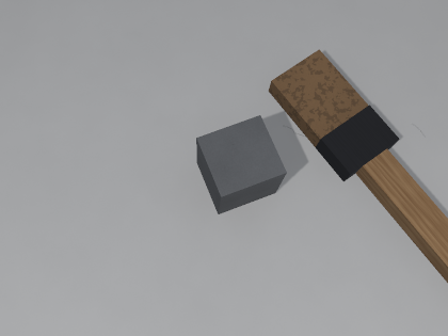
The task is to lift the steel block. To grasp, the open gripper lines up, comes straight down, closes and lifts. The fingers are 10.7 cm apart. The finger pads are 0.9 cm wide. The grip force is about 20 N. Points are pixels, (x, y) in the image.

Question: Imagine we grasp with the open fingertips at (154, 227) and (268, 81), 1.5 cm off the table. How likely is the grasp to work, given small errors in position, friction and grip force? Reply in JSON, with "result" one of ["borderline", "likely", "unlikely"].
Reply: {"result": "unlikely"}
